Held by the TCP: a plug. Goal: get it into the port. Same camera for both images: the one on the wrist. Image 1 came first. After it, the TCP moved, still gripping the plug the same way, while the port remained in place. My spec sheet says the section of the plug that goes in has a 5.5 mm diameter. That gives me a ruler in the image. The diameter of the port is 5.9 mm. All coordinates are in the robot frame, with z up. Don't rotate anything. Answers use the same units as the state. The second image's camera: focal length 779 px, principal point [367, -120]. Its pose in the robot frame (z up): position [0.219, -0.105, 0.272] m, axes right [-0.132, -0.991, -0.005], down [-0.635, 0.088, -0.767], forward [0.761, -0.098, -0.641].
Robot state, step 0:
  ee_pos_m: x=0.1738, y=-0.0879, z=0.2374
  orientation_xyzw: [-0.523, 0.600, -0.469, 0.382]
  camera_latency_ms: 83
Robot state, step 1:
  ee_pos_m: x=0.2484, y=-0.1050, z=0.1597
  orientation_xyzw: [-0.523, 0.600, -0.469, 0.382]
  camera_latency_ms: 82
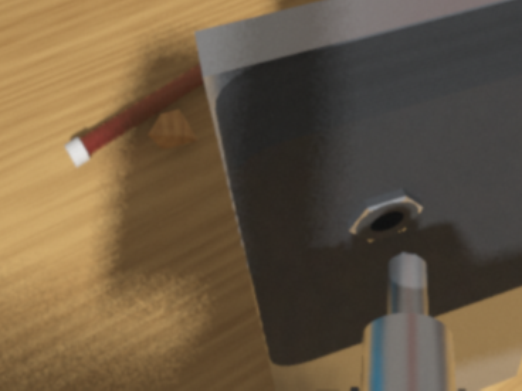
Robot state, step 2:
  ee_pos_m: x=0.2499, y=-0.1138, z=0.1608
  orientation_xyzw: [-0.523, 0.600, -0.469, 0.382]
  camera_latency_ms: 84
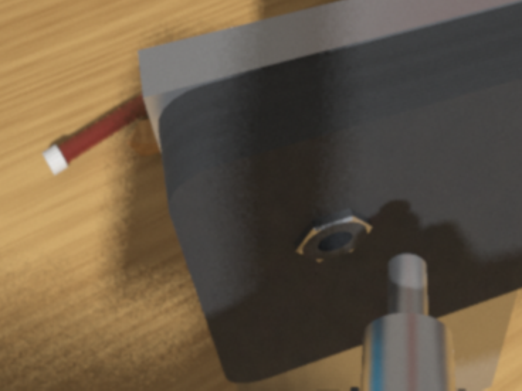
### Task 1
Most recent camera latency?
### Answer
84 ms
